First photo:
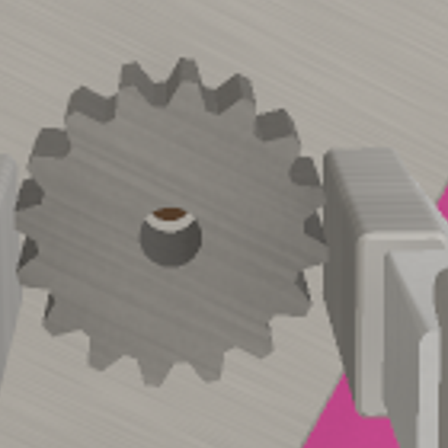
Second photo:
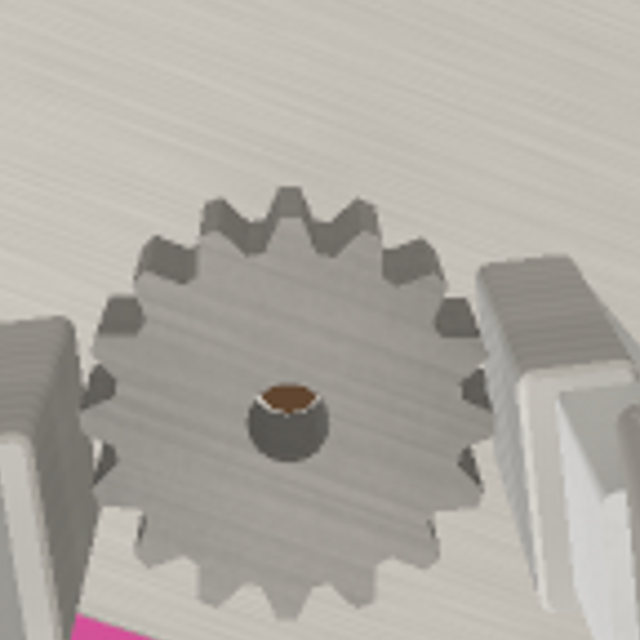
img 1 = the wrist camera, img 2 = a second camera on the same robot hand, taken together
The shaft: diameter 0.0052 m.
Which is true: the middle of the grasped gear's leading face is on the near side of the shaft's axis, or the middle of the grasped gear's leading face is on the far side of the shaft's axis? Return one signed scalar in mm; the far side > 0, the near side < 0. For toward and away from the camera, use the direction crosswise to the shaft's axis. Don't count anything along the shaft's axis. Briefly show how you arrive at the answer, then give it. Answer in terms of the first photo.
The first photo: leading end at (170, 203), shaft at (169, 198)
The second photo: leading end at (287, 377), shaft at (289, 383)
Let g be the gap along the axis, d the offset away from the first photo's camera, and s the offset to the right in the first photo
s ≈ 0.1 mm
In the first photo it looks 0.6 mm out along the axis: 0.27 g + 0.96 d = 0.6
In the second photo it looks -0.5 mm out along the axis: 0.29 g - 0.95 d + 0.1 s = -0.5
Solving: g = 0.2 mm, d = 0.6 mm
Final answer: 0.6
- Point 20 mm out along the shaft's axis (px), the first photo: (170, 254)
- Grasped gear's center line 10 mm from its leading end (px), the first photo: (170, 230)
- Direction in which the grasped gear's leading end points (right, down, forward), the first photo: [0.00, -0.22, 0.97]
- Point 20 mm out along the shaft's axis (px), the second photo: (291, 460)
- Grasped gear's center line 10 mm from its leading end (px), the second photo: (288, 413)
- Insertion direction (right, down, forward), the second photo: [0.00, -0.22, 0.97]
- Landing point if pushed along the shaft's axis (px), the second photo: (287, 377)
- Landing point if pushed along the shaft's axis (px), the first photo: (170, 203)
